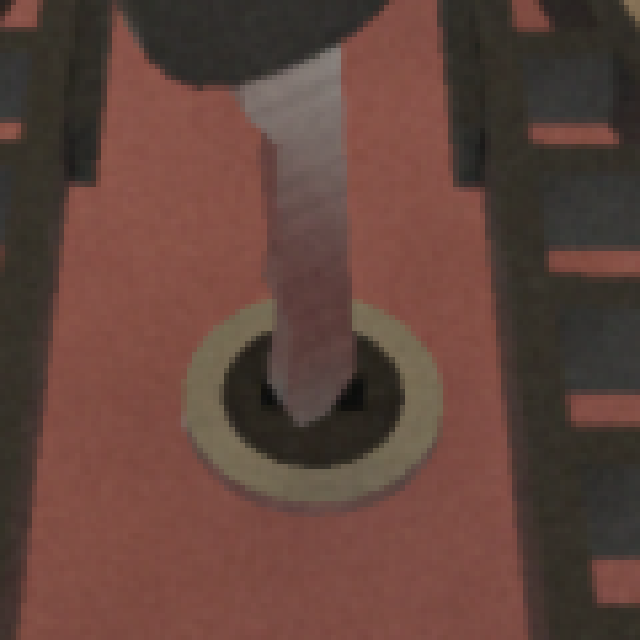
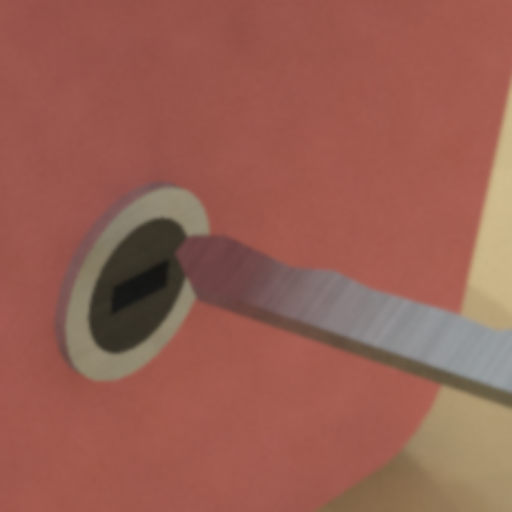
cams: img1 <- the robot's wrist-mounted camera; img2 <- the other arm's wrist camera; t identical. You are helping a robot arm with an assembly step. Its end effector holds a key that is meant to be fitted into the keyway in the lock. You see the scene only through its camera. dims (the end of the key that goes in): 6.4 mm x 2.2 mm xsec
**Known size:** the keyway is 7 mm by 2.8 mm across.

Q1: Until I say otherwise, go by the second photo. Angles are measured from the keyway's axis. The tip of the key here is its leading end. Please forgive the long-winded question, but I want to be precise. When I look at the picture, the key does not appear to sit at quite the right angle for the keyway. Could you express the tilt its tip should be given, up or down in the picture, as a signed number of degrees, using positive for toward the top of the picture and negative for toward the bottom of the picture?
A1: +7°
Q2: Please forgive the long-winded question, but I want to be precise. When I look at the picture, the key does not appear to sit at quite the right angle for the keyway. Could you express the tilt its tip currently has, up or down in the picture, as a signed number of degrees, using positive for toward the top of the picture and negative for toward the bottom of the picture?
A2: -7°
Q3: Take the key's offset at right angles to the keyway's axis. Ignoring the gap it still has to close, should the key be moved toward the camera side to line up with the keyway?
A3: No
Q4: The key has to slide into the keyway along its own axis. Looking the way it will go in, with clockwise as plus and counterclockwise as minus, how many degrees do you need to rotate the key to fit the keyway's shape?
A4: +28°
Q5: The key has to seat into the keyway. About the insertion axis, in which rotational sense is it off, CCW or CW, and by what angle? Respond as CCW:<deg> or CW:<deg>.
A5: CCW:28
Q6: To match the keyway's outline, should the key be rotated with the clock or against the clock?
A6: with
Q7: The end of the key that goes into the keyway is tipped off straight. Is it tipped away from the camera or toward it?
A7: away
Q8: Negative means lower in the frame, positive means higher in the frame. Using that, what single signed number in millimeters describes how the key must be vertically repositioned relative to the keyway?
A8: -4 mm
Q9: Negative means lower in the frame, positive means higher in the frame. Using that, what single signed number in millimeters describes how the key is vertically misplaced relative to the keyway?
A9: +4 mm
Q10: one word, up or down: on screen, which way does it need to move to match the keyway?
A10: down
